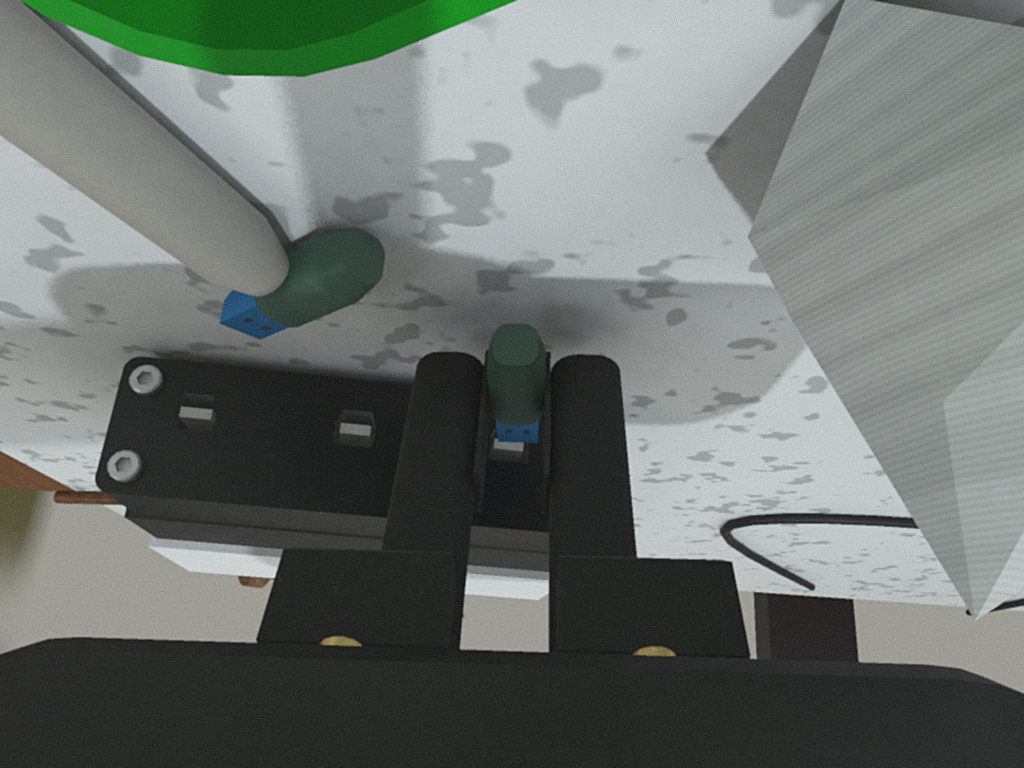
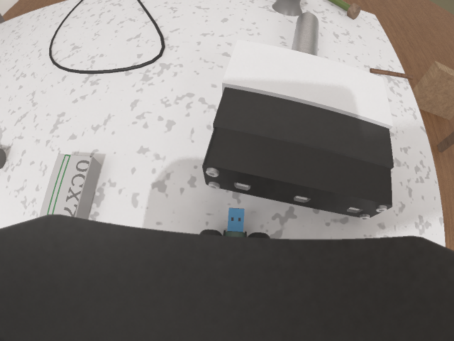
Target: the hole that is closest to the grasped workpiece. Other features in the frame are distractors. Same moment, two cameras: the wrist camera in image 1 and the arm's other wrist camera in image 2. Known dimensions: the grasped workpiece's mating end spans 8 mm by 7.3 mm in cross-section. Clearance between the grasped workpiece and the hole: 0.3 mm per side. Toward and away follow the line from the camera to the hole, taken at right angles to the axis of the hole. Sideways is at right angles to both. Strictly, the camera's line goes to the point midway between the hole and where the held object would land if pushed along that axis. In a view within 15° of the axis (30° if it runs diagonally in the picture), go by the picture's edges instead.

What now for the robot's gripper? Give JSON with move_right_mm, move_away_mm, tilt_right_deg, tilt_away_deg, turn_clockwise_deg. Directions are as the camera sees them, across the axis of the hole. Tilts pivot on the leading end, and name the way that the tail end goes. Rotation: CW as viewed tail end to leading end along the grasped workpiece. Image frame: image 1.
{"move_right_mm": -0.2, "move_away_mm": 0.1, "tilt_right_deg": 10, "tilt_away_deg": -2, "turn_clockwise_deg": 1}
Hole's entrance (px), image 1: (509, 443)
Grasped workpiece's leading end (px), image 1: (518, 426)
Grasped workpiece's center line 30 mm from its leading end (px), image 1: (516, 355)
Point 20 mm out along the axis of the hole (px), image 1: (522, 414)
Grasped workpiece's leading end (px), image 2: (236, 209)
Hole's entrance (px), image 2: (242, 186)
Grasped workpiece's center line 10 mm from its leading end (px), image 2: (235, 228)
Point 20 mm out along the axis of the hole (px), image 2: (234, 222)
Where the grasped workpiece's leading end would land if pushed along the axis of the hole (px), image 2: (241, 186)
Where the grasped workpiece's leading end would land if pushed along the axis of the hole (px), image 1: (510, 444)
